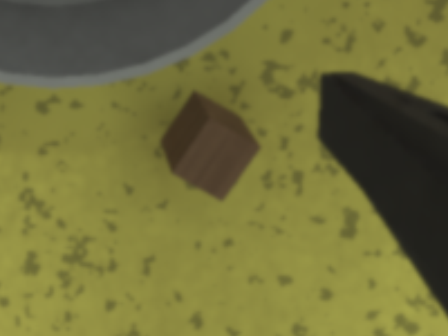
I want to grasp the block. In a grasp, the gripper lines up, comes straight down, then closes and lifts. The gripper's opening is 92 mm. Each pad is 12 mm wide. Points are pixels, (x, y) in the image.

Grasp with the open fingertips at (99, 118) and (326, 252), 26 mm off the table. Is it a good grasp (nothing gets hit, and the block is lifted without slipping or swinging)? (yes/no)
no
